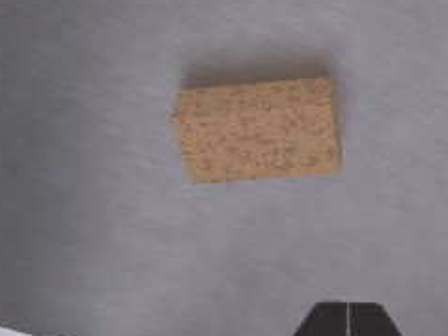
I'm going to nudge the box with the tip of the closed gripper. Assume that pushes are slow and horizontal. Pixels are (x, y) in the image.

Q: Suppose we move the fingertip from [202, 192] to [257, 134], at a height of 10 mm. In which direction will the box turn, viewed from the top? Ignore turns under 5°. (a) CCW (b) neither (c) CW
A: c
